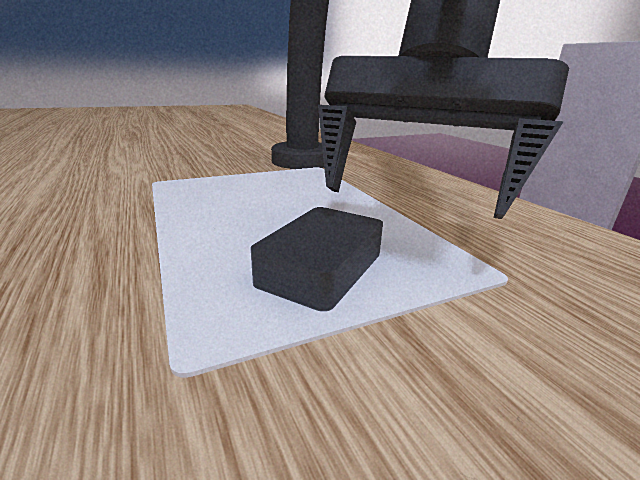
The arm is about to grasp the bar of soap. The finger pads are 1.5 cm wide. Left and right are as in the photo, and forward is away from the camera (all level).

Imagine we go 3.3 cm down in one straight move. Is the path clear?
No.
